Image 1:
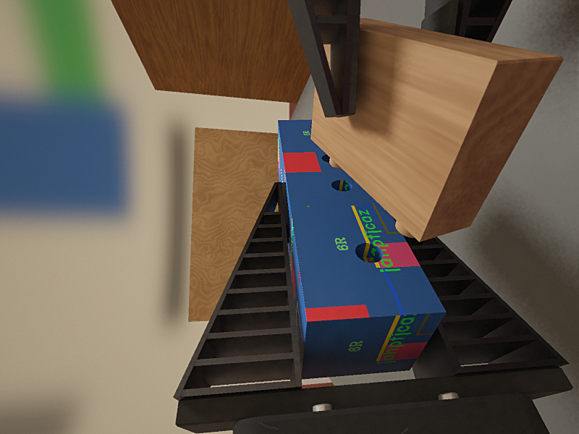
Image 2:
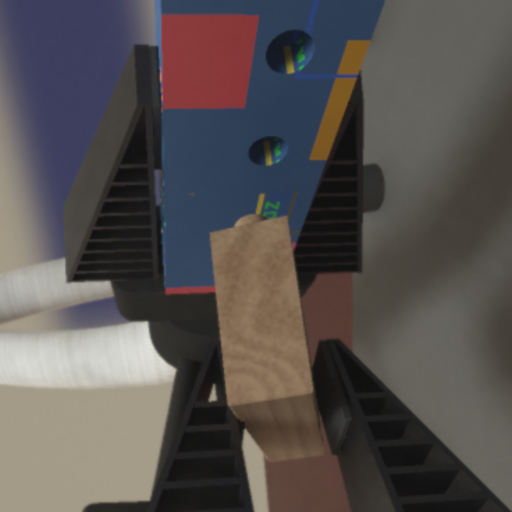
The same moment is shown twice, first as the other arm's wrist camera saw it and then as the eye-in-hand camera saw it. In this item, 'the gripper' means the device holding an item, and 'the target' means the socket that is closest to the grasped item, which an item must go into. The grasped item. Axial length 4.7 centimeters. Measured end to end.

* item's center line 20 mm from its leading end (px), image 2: [272, 334]
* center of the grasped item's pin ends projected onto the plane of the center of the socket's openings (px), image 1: [362, 224]

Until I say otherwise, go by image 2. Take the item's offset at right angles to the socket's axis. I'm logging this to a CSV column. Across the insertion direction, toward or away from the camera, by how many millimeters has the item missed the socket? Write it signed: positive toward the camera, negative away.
-6

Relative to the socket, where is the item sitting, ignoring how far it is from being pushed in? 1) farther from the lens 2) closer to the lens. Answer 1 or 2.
1
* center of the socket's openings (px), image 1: [353, 214]
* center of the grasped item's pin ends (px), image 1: [369, 192]
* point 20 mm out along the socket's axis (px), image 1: [362, 170]

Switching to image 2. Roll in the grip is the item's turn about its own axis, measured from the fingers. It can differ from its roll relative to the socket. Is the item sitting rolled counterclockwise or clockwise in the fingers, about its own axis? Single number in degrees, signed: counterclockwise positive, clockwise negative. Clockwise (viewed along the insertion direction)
+17
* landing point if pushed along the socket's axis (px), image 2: [258, 221]
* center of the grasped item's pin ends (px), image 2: [263, 267]
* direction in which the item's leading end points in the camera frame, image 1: [-0.03, 0.77, 0.63]
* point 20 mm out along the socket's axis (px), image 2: [262, 273]
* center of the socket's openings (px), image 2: [255, 208]

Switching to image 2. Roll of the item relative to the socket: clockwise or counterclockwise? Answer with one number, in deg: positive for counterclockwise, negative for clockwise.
+17

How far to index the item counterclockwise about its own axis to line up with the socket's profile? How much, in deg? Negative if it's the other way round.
-17
